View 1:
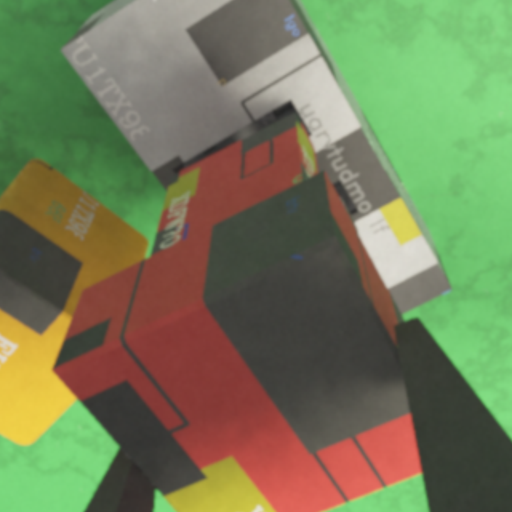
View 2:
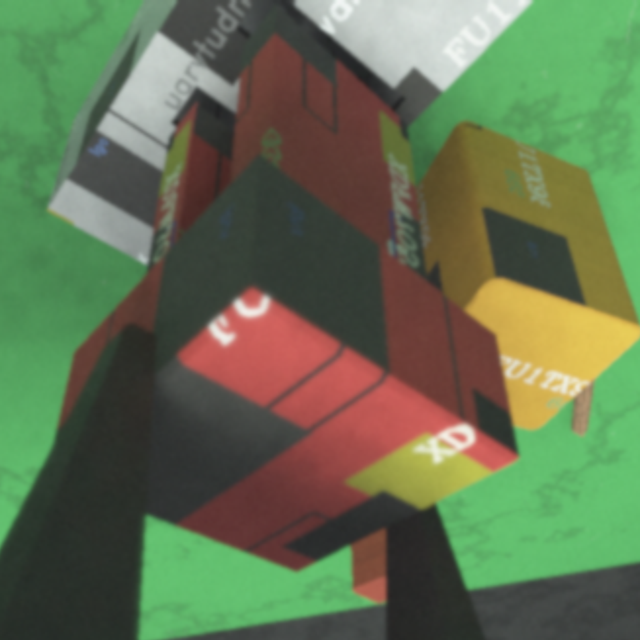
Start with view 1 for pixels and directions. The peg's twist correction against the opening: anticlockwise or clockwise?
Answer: The twist correction is anticlockwise.
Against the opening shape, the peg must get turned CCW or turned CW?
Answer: CCW
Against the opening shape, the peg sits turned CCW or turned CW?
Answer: CW
